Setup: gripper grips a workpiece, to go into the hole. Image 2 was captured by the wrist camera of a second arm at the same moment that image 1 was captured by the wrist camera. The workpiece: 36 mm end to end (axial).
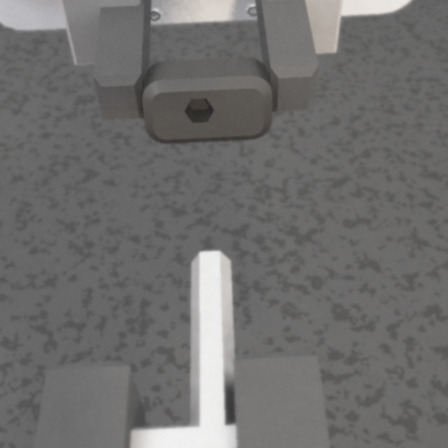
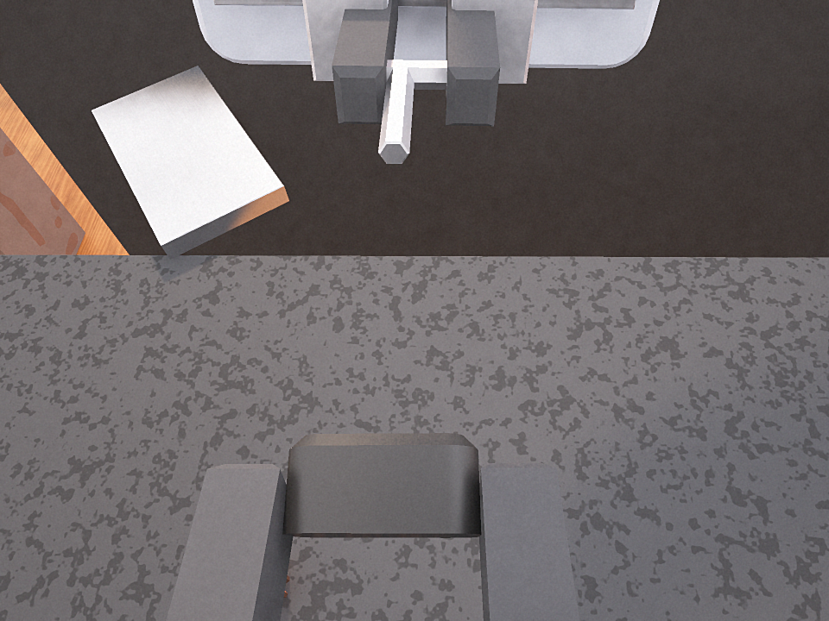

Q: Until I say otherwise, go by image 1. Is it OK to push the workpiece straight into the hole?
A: Not yet. Swing the workpiece's tail end 18 deg closer to the camera, pivoting on its tip. Move the workpiece 1.7 mm left and 0.9 mm closer to the camera. Then slide it straight in.
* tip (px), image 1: [210, 260]
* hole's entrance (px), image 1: [199, 110]
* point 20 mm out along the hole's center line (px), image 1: [199, 147]
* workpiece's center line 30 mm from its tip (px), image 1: [213, 429]
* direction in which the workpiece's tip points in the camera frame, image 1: [-0.03, -0.73, 0.69]
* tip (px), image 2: [393, 153]
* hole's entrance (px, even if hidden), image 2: [397, 439]
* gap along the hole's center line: 61.5 mm
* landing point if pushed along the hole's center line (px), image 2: [388, 440]
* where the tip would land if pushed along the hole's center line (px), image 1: [206, 113]

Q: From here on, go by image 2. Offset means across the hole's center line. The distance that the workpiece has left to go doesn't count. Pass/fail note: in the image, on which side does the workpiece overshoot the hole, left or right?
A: Left
